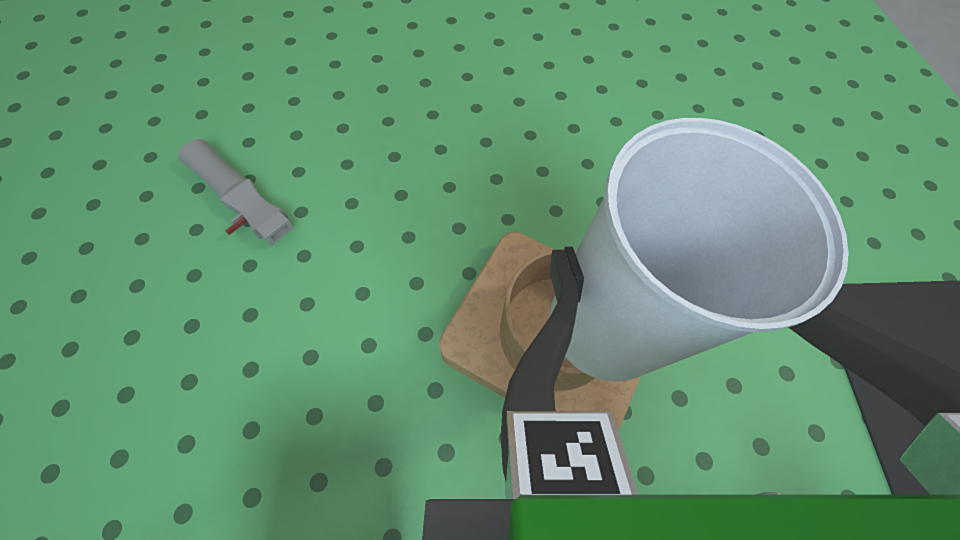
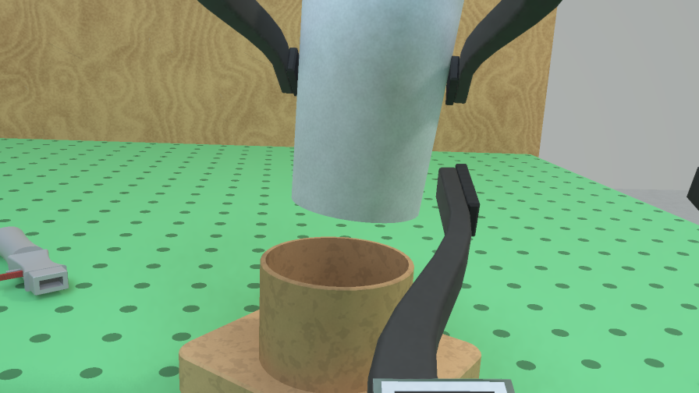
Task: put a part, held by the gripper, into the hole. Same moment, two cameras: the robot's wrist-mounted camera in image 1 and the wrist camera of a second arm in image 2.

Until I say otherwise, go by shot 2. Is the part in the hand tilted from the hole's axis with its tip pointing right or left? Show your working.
Tip at (355, 203)
50 mm back along its center line: (377, 39)
If it were straight, that would be at (364, 37)
The difference has a component of 13.3 px right
At about 3.42 px/mm, that's 13.3 / 3.42 = 3.9 mm
Its upper end leans asin(3.9 / 50) = 4° that way, so its tip points left
Final answer: Left
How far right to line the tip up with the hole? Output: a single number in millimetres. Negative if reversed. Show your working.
Tip at (355, 203), hole at (337, 259)
Gap along the axis ≈ 24.1 mm
Pushed straight in, it lands at (351, 276)
Its miss has a component of 14.9 px right
Scale that way ≈ 3.0 px/mm
Offset = 14.9 / 3.0 = 5.0 mm
Final answer: -5.0
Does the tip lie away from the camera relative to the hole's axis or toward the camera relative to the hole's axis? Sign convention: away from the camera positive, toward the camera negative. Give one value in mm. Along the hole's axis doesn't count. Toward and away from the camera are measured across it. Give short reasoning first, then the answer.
Shot 2: tip at (355, 203), hole at (337, 259)
Shot 1: tip at (607, 322), hole at (570, 306)
Let g be the gap along the axis, d the offset away from shot 2's camera, and s the offset to the right in shot 2
s ≈ 5.0 mm
In shot 2 it looks 17.6 mm out along the axis: 0.94 g + 0.34 d = 17.6
In shot 1 it looks 13.1 mm across the axis (right is positive): -0.6 d + 0.8 s = 13.1
Solving: g = 24.2 mm, d = -15.2 mm
Final answer: -15.2
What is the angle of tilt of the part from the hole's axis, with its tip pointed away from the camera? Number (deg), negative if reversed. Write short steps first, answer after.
If it were straight, the part would be seen about 76° from end-on
It's seen about 76° from end-on
Its upper end leans 76 - 76 = 0°
Final answer: 0
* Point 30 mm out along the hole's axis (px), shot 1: (588, 276)
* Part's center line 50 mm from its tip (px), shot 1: (680, 255)
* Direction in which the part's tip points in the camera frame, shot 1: [-0.10, 0.42, 0.90]
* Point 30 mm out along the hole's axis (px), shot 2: (341, 174)
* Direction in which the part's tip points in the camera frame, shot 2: [-0.13, 0.96, 0.24]
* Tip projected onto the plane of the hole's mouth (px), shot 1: (590, 342)
